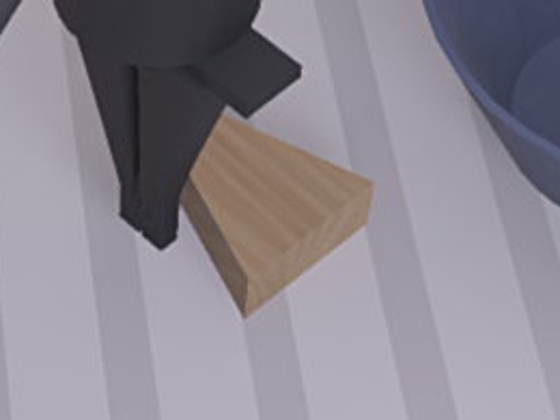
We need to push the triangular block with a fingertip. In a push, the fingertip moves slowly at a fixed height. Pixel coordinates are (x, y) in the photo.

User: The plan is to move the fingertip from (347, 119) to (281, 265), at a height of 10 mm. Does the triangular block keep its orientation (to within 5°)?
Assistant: No
